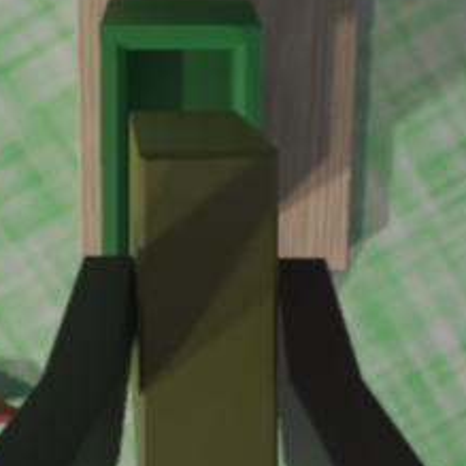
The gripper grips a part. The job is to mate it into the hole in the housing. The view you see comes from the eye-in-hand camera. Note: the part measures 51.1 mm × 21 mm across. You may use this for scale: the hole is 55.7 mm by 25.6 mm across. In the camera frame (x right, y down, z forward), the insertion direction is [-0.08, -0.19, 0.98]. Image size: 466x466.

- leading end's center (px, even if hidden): (182, 237)
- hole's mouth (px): (180, 165)
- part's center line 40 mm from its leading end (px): (202, 303)
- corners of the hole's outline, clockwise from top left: (125, 50), (236, 50), (232, 274), (126, 276)
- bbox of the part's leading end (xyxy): [134, 114, 229, 362]
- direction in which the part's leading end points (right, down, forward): [-0.14, 0.00, 0.99]
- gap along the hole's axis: 33.5 mm
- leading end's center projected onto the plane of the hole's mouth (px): (180, 175)

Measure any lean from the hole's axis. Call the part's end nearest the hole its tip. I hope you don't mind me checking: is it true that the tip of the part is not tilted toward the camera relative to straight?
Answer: Yes

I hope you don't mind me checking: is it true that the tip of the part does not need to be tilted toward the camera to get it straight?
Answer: No

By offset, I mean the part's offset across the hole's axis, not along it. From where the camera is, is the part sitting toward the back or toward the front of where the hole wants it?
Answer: back

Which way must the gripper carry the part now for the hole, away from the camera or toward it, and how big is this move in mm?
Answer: Toward the camera, 2.3 mm.

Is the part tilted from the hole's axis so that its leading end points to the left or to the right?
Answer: left
